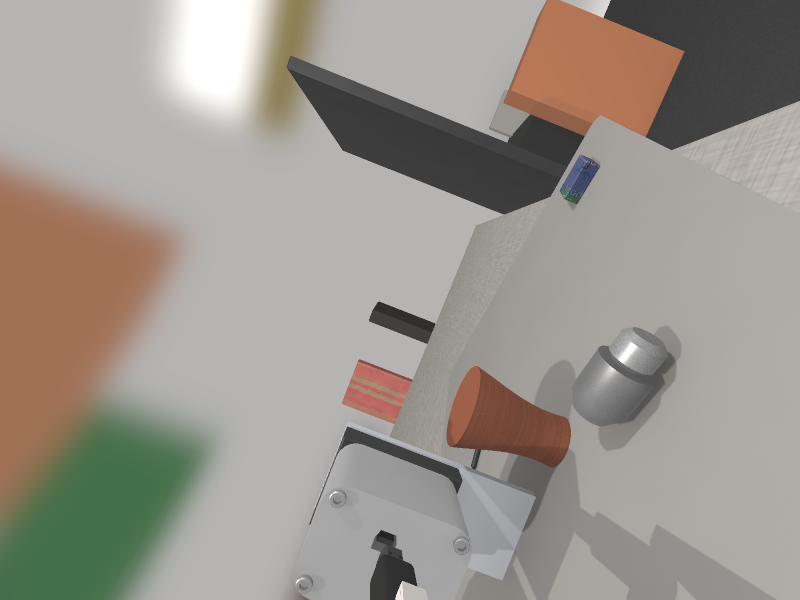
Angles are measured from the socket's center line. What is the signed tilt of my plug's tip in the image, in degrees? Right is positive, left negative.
-3°
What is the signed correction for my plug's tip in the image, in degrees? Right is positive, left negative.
3°
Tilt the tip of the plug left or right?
Right
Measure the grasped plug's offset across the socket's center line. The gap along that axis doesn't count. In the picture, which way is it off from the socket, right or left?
right
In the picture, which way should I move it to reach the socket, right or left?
left
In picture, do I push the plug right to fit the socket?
No
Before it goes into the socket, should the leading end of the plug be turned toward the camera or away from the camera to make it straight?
toward
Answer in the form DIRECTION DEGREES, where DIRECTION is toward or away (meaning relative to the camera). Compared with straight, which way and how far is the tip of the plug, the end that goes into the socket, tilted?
away 10
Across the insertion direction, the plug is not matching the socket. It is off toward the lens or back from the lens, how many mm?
Toward the lens, 1.6 mm.
